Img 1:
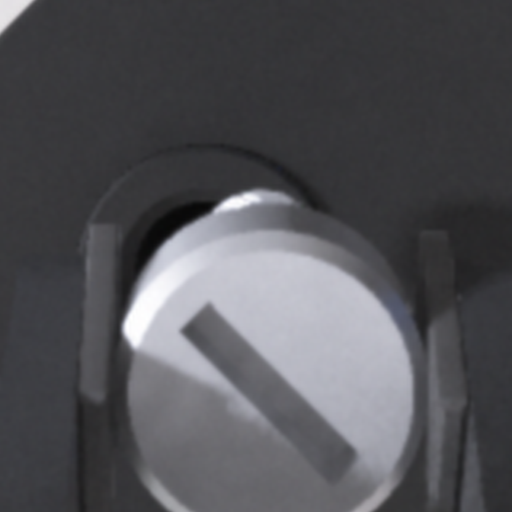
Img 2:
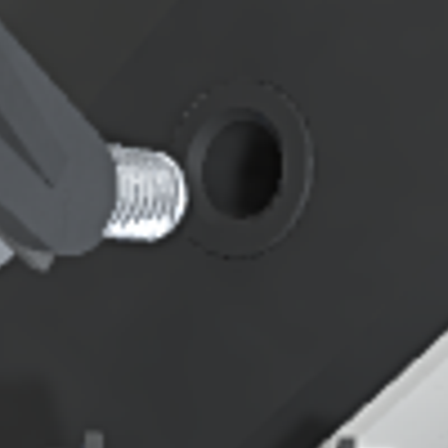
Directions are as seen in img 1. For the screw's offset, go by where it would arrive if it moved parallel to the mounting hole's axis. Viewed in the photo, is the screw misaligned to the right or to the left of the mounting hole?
Right
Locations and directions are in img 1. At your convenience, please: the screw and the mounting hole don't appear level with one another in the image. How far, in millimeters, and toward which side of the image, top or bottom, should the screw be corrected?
Toward the bottom, 4.2 mm
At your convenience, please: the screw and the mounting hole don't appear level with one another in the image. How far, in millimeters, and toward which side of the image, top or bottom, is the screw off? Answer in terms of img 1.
Toward the top, 4.2 mm
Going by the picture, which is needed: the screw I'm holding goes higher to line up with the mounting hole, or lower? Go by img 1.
lower
